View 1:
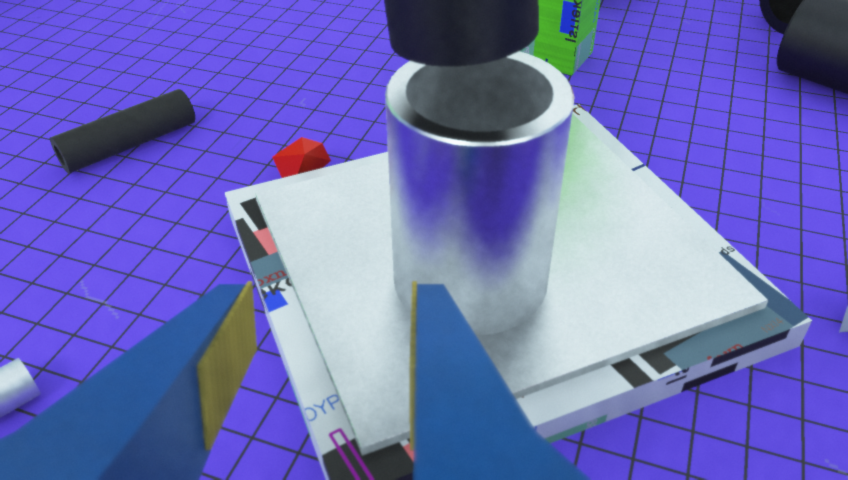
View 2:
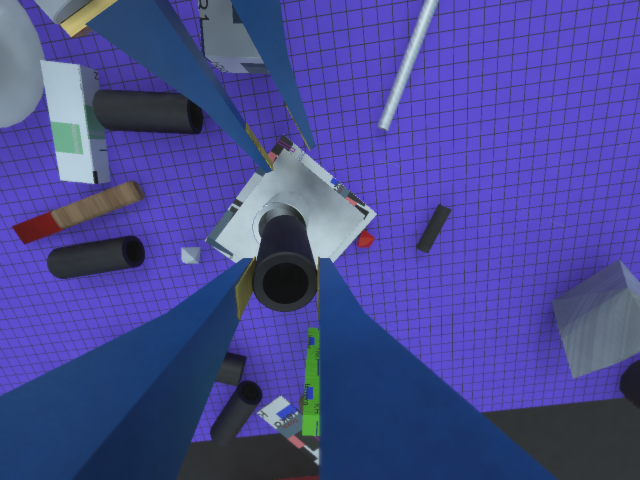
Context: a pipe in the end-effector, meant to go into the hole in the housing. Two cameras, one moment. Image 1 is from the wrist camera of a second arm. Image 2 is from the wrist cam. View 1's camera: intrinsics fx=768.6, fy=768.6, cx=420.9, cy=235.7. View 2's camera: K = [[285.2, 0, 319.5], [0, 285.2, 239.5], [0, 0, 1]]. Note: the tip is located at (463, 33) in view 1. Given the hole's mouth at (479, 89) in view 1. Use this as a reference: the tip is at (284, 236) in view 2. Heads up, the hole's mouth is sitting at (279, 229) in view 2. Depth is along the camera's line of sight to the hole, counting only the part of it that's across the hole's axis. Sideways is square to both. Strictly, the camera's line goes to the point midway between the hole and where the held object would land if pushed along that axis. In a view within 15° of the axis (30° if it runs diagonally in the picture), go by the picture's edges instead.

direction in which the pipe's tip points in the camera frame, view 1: [0.11, 0.79, 0.61]
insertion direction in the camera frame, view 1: [0.01, 0.75, 0.67]
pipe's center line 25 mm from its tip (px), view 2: (285, 250)
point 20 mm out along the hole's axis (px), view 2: (275, 238)
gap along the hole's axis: 9.5 mm
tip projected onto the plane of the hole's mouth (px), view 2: (286, 232)
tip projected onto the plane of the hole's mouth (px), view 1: (462, 79)
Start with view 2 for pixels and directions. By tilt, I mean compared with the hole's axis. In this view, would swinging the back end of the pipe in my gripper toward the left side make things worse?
No
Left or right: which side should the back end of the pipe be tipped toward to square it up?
Left
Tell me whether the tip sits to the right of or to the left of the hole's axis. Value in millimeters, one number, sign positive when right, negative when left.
+4.7
